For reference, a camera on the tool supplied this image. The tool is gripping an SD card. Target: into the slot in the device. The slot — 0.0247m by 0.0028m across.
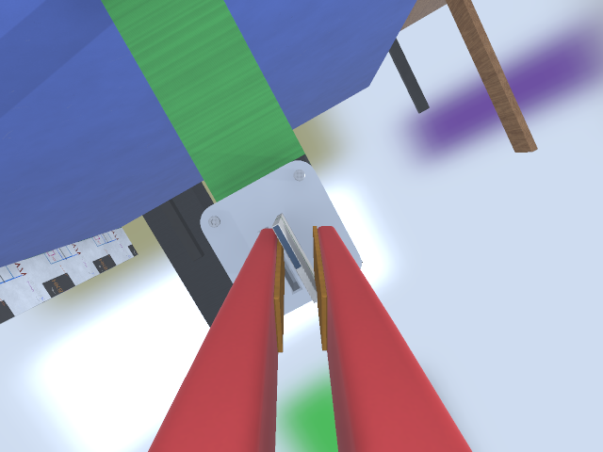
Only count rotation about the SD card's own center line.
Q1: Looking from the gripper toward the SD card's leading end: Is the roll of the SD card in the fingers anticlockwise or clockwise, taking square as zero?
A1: Anticlockwise
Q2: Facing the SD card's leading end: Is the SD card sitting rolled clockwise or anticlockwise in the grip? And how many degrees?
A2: 26.2 degrees clockwise
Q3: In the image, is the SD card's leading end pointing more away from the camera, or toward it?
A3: Away
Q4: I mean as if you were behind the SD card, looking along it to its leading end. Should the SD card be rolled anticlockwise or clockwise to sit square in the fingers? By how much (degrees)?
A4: 26.2 degrees clockwise
